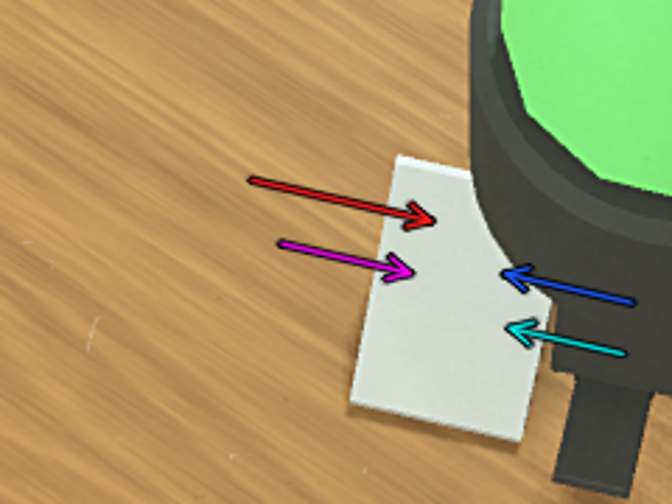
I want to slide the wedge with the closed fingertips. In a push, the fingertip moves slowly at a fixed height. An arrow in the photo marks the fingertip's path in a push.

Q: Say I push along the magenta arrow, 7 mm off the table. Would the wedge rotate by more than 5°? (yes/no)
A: no
